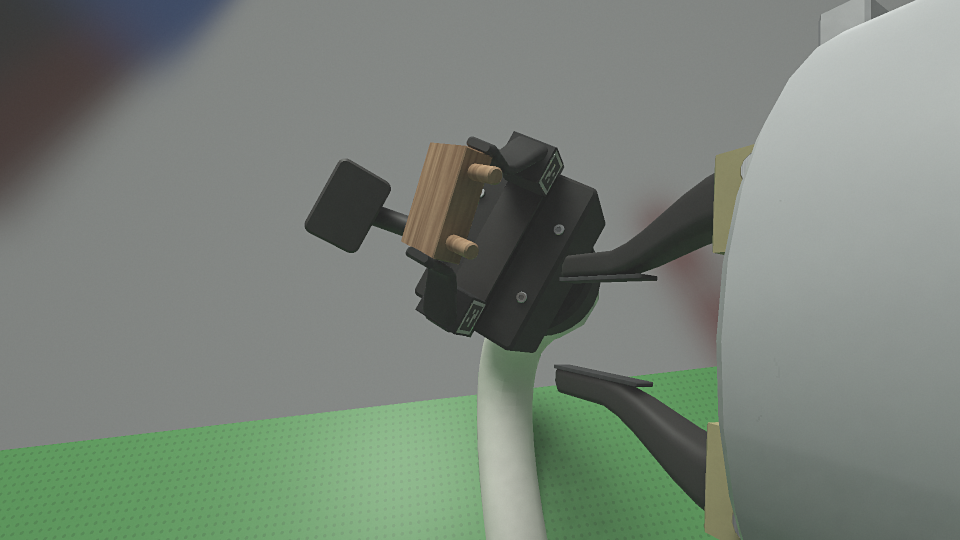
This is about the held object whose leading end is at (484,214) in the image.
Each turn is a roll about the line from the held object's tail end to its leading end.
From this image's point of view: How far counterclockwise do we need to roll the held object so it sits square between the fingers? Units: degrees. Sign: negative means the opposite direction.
-13
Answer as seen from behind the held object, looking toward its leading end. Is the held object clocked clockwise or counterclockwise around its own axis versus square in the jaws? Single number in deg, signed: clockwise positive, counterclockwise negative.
13
